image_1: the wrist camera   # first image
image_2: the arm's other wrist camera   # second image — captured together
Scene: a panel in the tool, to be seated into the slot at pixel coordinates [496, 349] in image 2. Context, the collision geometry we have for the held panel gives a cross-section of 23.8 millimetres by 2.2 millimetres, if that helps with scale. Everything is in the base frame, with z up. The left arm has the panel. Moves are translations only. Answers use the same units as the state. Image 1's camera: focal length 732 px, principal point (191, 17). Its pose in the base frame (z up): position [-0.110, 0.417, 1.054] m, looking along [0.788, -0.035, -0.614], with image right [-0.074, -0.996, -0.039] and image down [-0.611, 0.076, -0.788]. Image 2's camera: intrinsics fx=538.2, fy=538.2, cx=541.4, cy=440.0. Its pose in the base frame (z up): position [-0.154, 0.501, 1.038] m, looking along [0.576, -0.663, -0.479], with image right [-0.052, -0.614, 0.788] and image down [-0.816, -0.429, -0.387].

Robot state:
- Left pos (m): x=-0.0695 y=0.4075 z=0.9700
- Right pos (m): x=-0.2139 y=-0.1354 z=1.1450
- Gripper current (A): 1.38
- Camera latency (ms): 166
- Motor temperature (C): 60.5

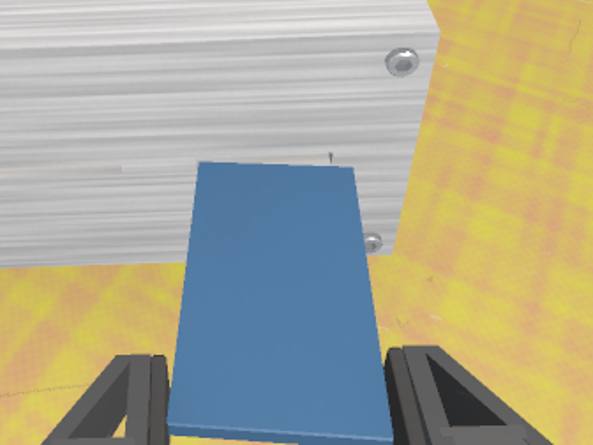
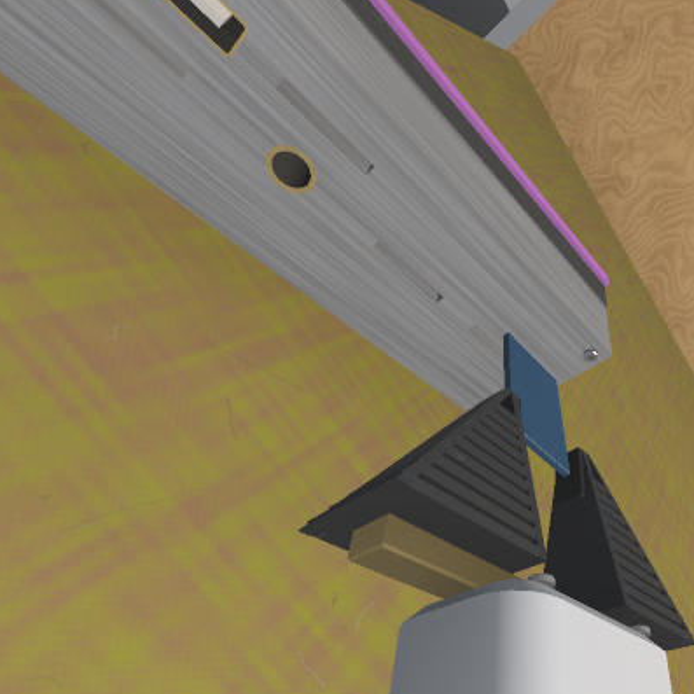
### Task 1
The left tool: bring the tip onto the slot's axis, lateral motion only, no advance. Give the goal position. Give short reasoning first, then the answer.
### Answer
Now at x=-0.0695 y=0.4075 z=0.9700
Move by x=0.0000 y=0.0001 z=-0.0149
x: -0.0695 + 0.0000 = -0.0695
y: 0.4075 + 0.0001 = 0.4076
z: 0.9700 - 0.0149 = 0.9551
Final answer: x=-0.0695 y=0.4076 z=0.9551
